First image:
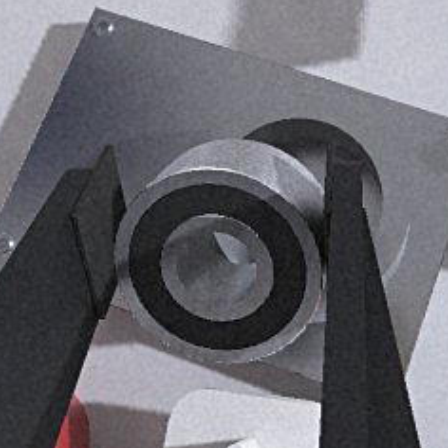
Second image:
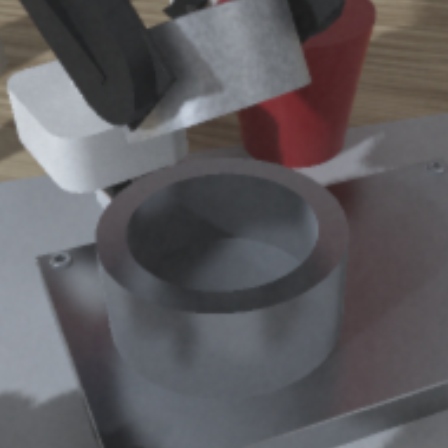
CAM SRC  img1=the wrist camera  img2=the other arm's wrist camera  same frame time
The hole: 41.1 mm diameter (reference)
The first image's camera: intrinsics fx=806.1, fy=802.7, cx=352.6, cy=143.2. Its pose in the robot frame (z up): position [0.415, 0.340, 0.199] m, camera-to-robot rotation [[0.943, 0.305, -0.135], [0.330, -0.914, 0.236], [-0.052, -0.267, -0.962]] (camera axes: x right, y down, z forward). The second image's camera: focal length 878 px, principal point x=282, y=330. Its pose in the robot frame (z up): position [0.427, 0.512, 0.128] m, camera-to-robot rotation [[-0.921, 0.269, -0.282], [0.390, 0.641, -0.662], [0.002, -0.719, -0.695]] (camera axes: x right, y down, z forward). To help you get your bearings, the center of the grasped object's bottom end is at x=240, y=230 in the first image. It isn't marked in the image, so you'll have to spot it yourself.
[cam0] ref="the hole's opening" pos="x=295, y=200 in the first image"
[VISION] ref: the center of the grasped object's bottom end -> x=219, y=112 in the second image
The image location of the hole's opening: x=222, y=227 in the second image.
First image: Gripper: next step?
Tilt the grasped object's back end 4 degrees right and 32 degrees up in the image, pivoting on its lower end. Move the grasped object 8.9 mm right and 10.3 mm up in the image. Then push it straight in.
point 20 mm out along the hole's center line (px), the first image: x=284, y=182
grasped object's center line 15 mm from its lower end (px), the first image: x=222, y=260
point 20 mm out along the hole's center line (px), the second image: x=217, y=147
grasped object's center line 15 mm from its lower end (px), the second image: x=196, y=40
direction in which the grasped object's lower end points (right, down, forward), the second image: [0.30, 0.91, 0.28]
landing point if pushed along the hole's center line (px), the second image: x=224, y=190
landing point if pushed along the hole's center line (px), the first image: x=256, y=244
